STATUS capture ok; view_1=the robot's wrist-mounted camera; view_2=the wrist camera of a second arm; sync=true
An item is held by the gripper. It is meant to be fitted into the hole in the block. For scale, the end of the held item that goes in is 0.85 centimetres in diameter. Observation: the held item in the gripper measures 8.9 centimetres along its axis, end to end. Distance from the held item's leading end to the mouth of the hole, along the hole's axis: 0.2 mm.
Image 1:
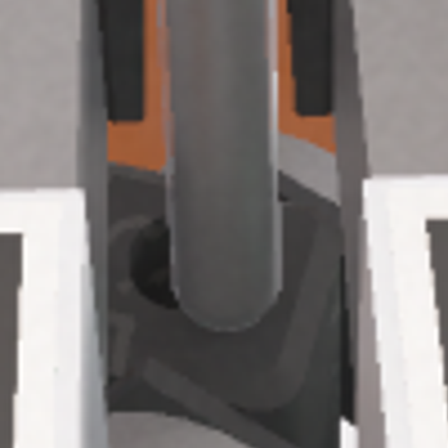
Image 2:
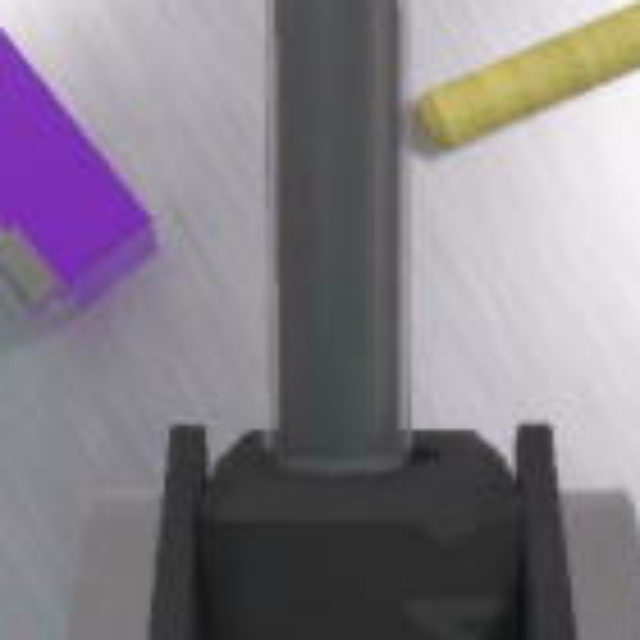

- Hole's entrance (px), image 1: x=183, y=260
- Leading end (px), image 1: x=226, y=288
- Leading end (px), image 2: x=340, y=463
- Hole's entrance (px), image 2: x=368, y=454
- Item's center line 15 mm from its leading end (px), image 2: x=338, y=211
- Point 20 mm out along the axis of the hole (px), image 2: x=366, y=127
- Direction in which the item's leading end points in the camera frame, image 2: [0.01, 0.99, 0.11]
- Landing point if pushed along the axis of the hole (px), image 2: x=340, y=465
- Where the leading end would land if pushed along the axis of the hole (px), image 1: x=226, y=289

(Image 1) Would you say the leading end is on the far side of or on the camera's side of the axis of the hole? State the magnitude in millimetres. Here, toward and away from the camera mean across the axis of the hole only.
2.9 mm to the camera's side
